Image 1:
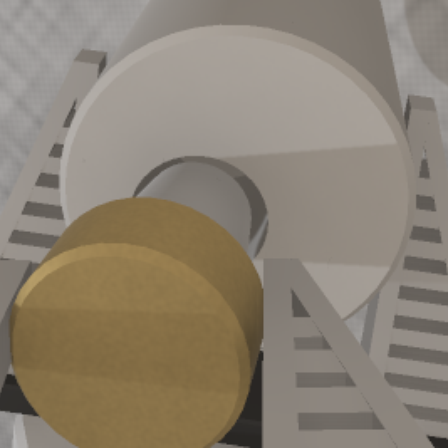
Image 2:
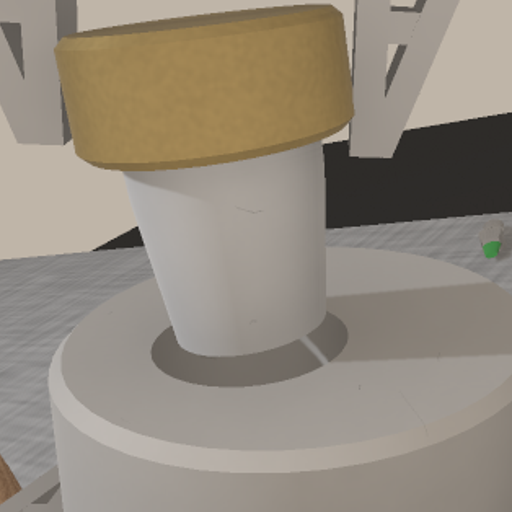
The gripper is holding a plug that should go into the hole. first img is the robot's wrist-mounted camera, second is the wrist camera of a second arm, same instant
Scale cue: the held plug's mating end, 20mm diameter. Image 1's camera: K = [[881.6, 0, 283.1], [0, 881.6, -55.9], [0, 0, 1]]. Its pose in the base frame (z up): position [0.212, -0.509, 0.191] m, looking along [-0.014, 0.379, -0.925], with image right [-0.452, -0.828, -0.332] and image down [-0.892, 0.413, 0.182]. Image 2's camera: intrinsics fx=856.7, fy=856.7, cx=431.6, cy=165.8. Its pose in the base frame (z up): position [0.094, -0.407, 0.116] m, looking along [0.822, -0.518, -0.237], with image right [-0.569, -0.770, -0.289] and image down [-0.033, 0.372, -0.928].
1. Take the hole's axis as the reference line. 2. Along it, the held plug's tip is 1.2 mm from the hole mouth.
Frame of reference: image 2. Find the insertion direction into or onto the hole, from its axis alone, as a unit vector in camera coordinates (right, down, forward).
[0.00, 0.97, 0.25]
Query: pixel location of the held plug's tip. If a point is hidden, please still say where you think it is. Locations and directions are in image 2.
[252, 322]
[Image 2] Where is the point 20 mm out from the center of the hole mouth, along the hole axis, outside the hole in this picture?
[241, 157]
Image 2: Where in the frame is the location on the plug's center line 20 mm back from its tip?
[222, 143]
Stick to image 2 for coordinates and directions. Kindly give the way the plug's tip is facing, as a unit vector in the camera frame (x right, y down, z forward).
[0.11, 0.97, 0.24]
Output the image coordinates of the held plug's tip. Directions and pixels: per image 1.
[197, 213]
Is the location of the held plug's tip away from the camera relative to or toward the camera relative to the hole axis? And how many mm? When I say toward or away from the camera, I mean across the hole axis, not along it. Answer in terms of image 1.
toward, 1.7 mm
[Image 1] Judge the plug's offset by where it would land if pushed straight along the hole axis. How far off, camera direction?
1.7 mm too close to the camera.
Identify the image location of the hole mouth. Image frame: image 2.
[251, 339]
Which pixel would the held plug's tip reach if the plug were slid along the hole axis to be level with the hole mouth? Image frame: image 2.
[253, 332]
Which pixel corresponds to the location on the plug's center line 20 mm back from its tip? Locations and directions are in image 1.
[157, 294]
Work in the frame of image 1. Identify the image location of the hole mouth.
[198, 219]
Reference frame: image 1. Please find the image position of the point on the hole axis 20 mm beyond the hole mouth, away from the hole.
[175, 305]
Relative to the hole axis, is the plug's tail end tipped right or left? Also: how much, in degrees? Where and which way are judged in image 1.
left, 6 degrees
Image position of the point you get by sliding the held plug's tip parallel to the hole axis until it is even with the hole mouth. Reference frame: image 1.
[198, 208]
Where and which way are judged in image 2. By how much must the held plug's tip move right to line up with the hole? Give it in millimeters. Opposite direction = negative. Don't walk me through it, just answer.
-0.2
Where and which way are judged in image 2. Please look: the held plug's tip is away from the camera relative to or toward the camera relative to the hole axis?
away
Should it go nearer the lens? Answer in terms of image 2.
Yes
